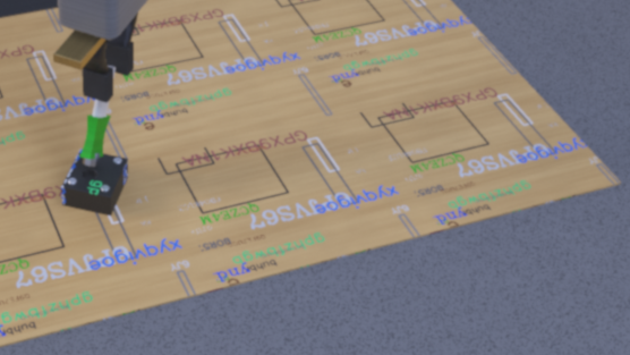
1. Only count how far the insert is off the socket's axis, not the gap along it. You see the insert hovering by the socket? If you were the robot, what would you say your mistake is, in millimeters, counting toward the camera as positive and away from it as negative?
-3.4 mm
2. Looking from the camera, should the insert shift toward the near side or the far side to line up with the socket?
Near side
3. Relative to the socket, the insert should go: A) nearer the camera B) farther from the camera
A
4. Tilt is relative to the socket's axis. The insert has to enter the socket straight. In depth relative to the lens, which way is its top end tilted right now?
Away from the lens
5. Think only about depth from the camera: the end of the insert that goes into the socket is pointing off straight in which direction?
Toward the camera
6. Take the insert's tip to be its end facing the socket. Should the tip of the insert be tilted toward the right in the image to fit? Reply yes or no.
yes
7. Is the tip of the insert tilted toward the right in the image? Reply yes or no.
no
